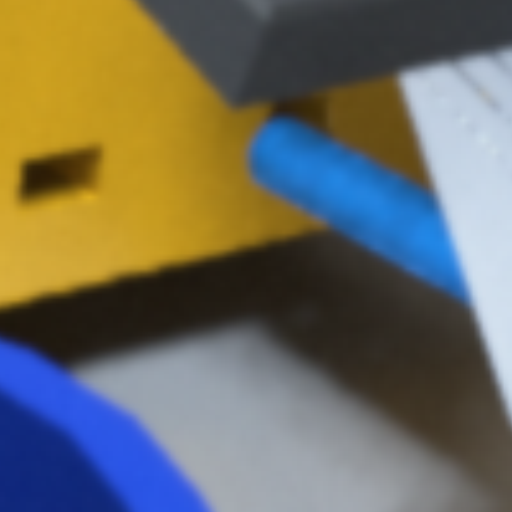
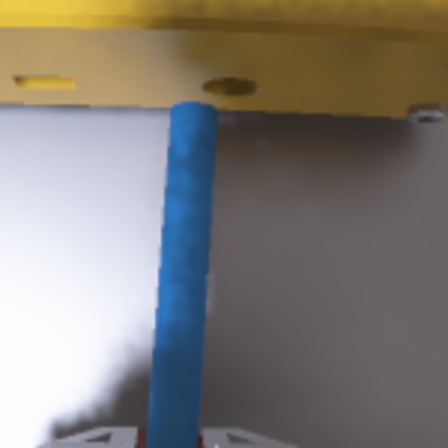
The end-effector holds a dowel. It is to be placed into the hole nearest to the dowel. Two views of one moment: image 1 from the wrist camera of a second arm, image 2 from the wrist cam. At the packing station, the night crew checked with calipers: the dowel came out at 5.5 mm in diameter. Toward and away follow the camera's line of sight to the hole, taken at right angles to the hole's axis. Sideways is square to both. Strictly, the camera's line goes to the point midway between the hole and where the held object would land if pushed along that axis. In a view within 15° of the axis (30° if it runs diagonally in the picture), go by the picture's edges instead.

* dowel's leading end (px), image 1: (277, 152)
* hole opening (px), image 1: (297, 129)
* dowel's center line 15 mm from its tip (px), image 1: (404, 222)
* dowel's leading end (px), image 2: (194, 110)
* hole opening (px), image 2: (231, 88)
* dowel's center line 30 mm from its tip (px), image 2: (176, 373)
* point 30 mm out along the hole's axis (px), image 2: (225, 349)
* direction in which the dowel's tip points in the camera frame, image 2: [0.07, -0.97, 0.23]
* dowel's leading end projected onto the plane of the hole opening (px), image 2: (195, 86)
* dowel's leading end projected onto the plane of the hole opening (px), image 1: (254, 138)
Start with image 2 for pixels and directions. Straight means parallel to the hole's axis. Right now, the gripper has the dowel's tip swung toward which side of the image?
Right
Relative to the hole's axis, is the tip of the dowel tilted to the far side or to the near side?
far side
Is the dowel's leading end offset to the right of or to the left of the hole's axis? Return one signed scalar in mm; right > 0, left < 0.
-4.2
